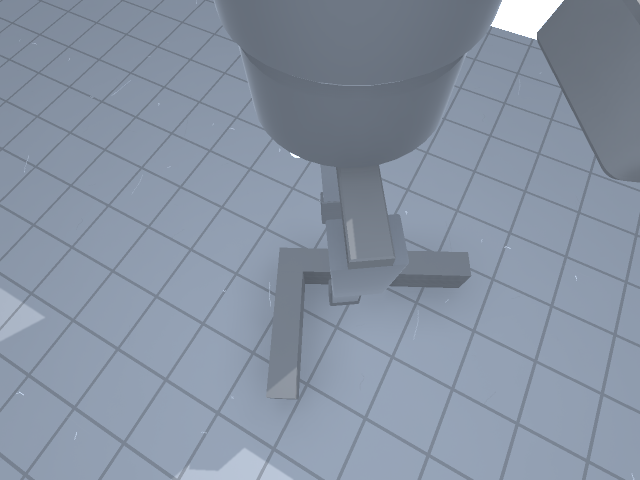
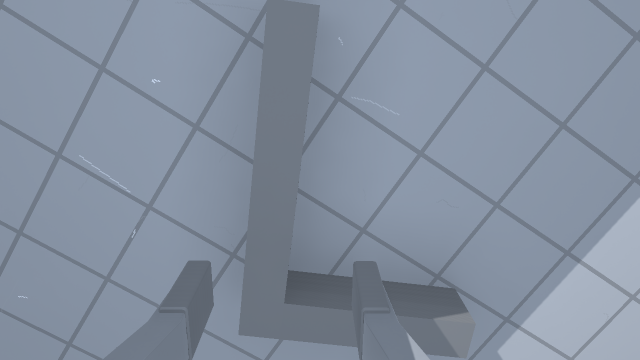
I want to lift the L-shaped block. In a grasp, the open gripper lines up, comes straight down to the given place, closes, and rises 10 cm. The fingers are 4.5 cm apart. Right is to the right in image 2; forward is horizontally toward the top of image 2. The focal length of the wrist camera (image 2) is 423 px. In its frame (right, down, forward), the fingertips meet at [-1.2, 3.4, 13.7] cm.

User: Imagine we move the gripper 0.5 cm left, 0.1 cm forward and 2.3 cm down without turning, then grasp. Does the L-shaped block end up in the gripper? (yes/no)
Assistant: no
